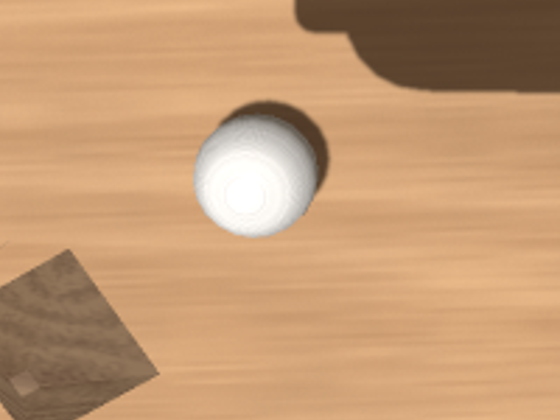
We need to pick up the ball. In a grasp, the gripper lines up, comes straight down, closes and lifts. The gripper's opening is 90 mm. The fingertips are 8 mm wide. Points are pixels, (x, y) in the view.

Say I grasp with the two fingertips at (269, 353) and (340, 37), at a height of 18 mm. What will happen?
It slips out as the fingers close.
